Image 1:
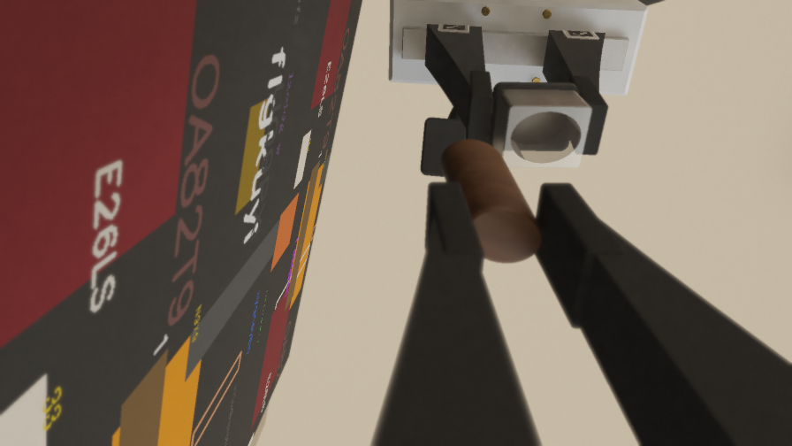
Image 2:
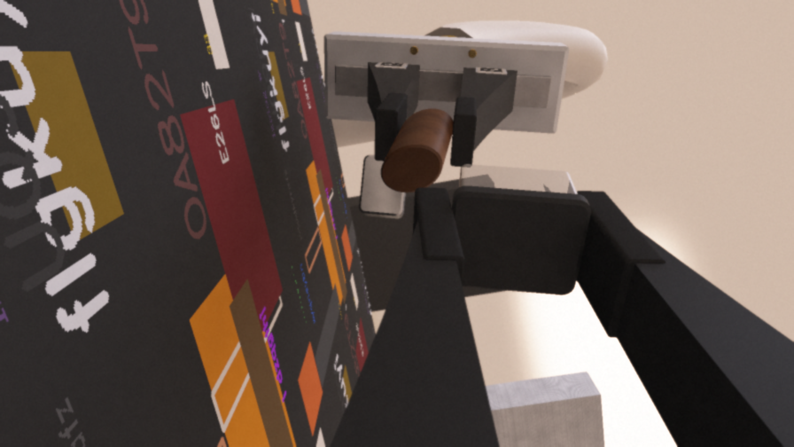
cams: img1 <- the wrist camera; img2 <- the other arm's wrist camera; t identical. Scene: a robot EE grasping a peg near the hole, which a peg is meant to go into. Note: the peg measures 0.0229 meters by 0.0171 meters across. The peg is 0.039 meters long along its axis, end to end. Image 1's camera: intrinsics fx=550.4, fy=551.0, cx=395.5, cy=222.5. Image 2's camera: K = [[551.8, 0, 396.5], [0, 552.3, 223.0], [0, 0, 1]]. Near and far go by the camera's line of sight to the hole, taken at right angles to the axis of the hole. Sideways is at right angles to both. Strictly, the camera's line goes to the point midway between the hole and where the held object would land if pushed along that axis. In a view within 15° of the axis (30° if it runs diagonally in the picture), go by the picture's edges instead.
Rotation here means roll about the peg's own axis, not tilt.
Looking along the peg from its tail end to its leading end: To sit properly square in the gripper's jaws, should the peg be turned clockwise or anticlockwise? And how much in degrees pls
30° anticlockwise
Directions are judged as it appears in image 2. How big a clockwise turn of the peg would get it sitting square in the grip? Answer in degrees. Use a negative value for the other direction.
30
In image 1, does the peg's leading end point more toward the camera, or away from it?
Away
